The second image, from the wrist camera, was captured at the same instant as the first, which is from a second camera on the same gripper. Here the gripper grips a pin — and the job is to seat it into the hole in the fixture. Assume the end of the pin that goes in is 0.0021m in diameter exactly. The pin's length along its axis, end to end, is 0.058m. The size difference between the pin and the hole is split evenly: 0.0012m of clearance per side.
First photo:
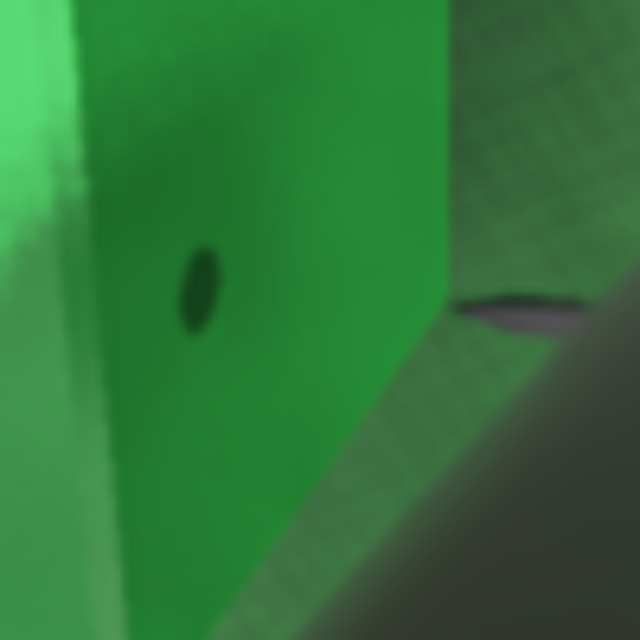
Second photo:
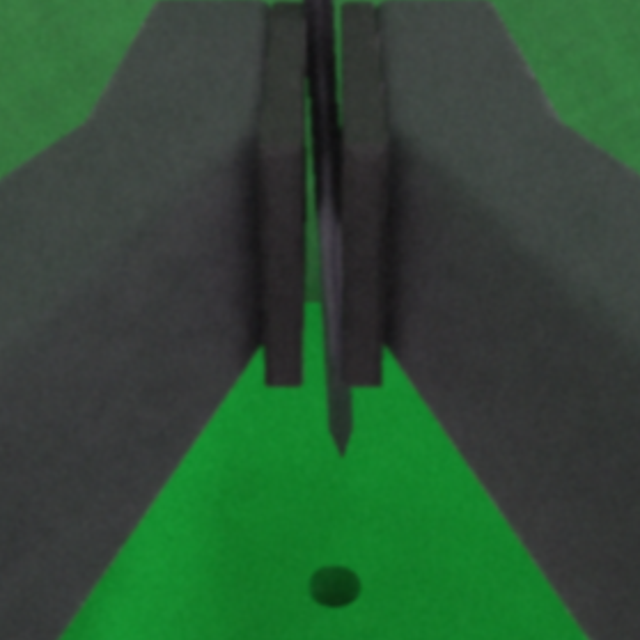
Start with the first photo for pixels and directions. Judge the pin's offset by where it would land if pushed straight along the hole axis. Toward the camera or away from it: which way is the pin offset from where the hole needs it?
Away
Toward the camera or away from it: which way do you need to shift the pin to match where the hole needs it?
Toward
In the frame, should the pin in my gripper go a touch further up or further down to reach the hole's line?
down
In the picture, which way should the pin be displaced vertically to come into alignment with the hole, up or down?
Down
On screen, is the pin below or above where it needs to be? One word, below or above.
above
